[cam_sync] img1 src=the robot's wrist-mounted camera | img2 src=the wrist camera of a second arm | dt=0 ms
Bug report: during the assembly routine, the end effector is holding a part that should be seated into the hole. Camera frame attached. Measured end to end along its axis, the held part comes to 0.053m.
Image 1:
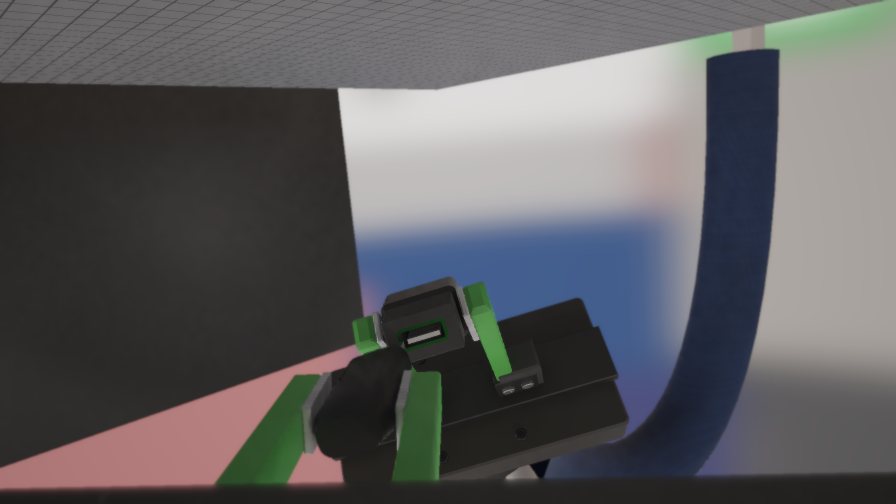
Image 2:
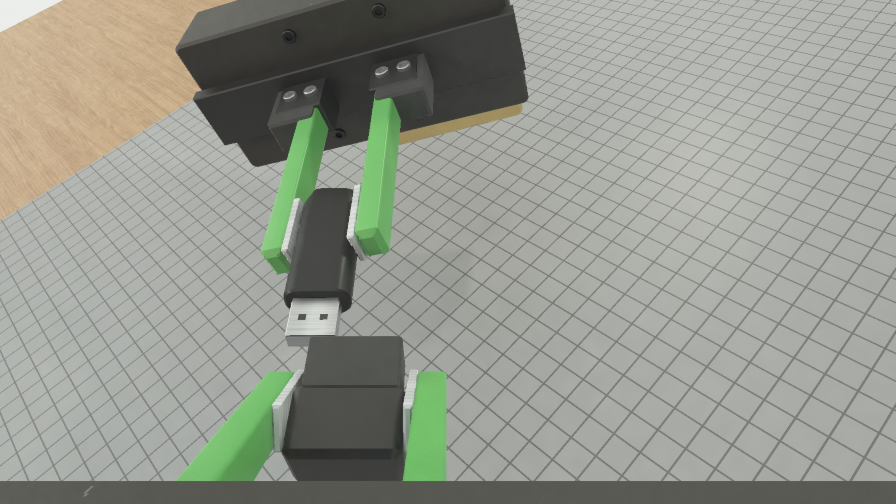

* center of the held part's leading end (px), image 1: [385, 354]
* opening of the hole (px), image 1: [422, 334]
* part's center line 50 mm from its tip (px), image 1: [351, 429]
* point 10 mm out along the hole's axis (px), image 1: [421, 346]
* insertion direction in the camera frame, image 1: [0.00, -0.17, 0.99]
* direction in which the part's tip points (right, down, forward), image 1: [0.03, -0.13, 0.99]
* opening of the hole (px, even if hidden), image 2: [359, 351]
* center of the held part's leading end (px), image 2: [311, 341]
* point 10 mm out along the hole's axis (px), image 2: [363, 317]
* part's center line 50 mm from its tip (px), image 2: [334, 203]
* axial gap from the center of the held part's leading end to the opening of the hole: 1.6 mm
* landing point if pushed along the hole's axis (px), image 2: [310, 347]
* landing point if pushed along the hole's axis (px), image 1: [386, 352]
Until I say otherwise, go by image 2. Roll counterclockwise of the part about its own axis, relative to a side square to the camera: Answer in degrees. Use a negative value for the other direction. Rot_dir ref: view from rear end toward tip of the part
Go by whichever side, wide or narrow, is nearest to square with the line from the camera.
-14
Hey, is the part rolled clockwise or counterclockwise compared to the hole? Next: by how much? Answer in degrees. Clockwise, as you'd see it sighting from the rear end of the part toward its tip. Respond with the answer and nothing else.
counterclockwise, 1 deg
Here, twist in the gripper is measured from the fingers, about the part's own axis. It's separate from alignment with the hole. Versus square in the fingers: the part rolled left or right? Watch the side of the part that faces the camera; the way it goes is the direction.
right
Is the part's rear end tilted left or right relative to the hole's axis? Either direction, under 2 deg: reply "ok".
ok
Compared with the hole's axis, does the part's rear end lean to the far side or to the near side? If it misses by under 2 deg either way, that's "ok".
far side
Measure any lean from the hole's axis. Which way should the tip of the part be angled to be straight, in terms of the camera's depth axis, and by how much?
Away from the camera, 3°
